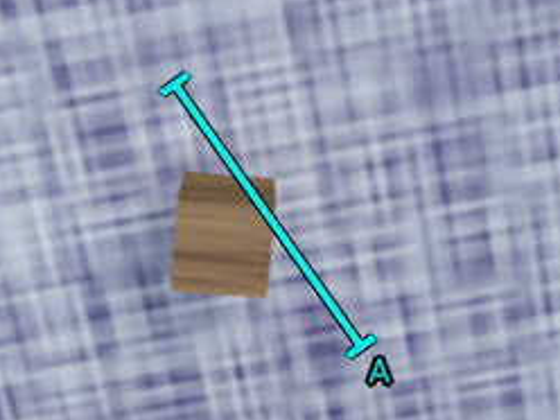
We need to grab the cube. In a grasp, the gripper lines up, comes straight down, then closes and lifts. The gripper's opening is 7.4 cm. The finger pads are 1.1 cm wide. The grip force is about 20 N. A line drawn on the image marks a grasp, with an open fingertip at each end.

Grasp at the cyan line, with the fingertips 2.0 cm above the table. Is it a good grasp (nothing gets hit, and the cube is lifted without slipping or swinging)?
No.
